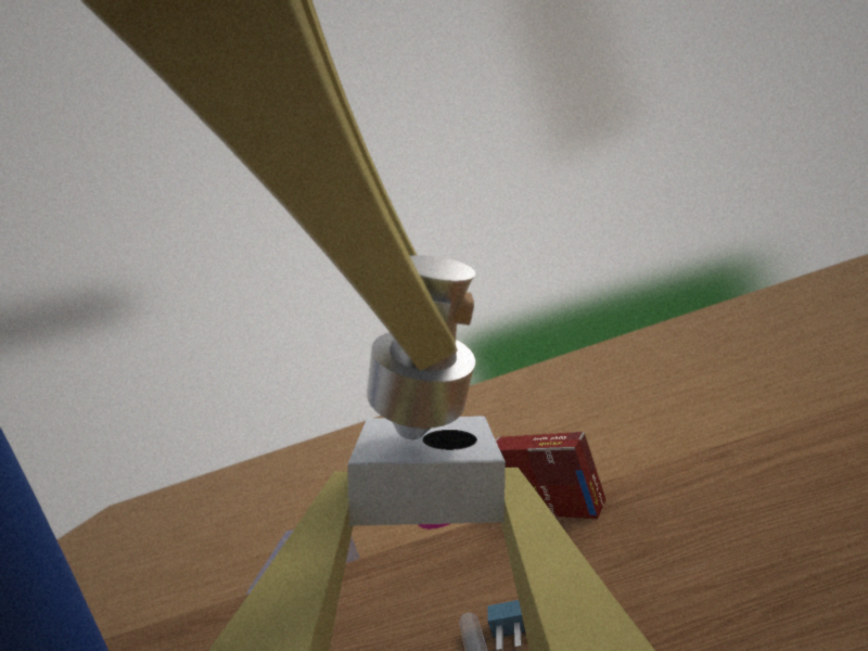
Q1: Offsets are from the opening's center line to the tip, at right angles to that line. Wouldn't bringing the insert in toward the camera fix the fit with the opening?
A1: No

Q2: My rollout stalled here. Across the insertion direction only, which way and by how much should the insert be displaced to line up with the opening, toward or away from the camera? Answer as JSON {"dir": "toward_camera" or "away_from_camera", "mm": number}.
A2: {"dir": "away_from_camera", "mm": 2.3}

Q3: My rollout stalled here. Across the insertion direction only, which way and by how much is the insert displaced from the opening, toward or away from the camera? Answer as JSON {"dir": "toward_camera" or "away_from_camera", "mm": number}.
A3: {"dir": "toward_camera", "mm": 2.3}

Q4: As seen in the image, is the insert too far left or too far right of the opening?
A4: Too far left

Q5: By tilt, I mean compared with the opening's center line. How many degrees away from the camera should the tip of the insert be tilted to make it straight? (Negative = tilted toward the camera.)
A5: -19°

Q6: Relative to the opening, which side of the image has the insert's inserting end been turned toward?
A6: Left

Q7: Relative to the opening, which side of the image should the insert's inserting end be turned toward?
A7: Right

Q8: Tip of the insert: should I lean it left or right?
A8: Right.
